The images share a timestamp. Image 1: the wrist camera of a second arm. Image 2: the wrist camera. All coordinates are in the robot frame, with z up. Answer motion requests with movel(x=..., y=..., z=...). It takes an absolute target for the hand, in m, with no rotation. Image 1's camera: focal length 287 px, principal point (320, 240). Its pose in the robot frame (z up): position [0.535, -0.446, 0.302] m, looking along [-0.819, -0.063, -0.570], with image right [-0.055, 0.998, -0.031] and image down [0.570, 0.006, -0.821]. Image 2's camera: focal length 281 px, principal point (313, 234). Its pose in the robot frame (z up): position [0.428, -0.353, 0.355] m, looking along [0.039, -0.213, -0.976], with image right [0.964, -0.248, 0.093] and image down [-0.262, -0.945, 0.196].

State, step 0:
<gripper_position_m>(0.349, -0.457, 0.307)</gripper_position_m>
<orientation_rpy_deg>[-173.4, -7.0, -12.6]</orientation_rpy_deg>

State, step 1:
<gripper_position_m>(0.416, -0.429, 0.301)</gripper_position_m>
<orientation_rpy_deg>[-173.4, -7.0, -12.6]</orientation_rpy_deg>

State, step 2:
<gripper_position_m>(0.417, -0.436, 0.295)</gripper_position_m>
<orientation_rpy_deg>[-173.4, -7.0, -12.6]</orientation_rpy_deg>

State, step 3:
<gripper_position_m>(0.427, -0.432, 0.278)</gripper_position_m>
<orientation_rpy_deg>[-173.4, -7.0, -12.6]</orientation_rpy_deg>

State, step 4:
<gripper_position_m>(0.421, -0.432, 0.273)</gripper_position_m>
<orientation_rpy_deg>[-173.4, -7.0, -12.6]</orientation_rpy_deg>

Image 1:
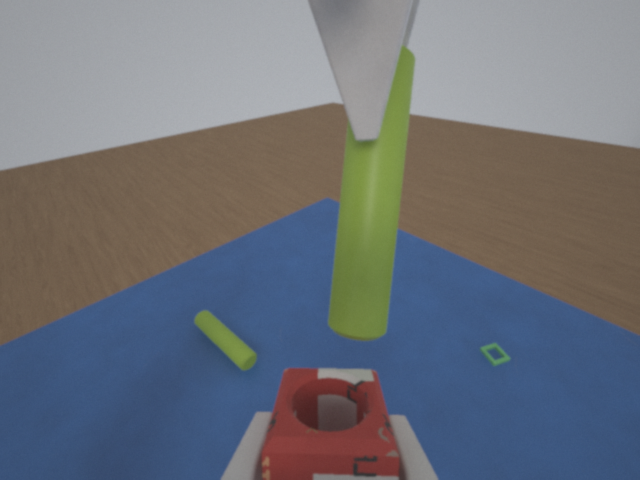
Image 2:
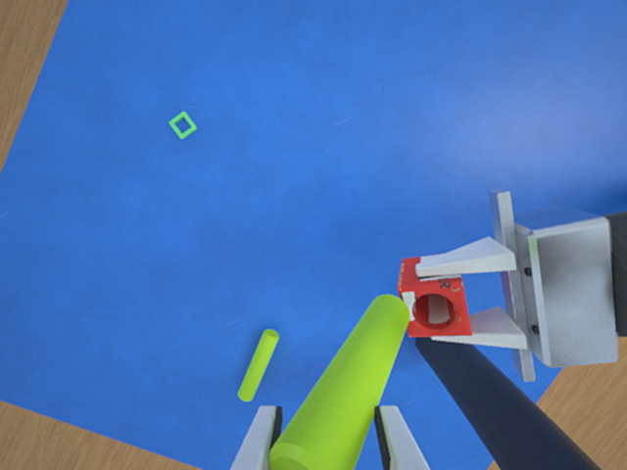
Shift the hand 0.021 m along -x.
movel(x=0.400, y=-0.432, z=0.273)
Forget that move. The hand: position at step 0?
(0.349, -0.457, 0.307)
